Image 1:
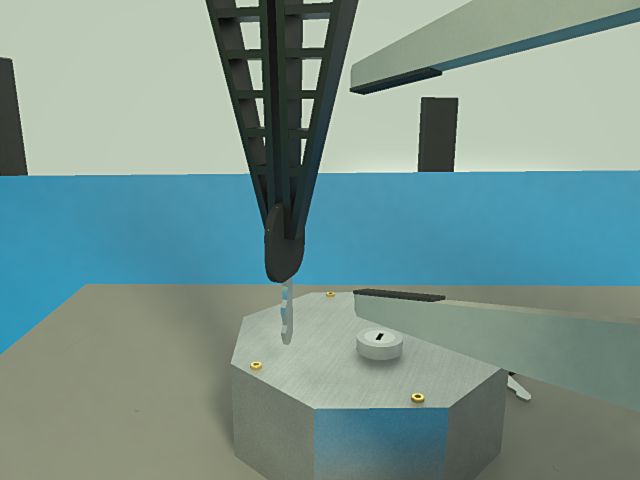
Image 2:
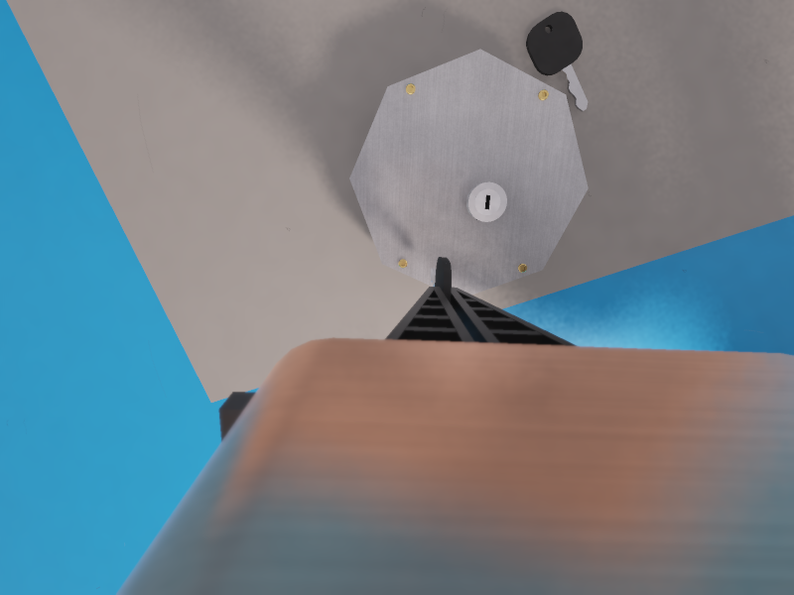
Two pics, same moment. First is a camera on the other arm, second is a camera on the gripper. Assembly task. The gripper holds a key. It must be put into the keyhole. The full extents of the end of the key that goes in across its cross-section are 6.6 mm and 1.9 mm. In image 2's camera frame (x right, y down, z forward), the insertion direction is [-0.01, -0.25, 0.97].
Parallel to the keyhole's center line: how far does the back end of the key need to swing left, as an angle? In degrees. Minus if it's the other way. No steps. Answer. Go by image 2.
0

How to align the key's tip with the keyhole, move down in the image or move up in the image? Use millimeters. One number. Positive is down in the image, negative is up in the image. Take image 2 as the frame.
-33.9

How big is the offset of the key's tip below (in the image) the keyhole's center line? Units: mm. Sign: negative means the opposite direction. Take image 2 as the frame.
33.9

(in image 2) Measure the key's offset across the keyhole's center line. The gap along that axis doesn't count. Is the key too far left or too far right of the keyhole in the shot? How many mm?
Left, 27.1 mm

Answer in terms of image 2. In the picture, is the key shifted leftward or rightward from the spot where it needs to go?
It's shifted leftward.
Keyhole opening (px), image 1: (379, 336)
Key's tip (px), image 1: (287, 343)
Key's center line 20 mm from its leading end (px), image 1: (286, 292)
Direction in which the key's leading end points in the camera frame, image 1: [-0.01, 0.96, 0.27]
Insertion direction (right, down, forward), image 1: [0.00, 0.96, 0.26]
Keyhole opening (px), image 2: (487, 202)
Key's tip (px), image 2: (432, 273)
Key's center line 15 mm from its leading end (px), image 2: (435, 280)
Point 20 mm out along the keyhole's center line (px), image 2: (497, 203)
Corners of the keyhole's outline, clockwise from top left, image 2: (486, 195), (490, 195), (489, 209), (484, 209)
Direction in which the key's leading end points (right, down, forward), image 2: [-0.01, -0.25, 0.97]
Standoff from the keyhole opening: 8.2 mm
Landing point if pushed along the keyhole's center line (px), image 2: (430, 270)
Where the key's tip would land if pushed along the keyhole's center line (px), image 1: (287, 363)
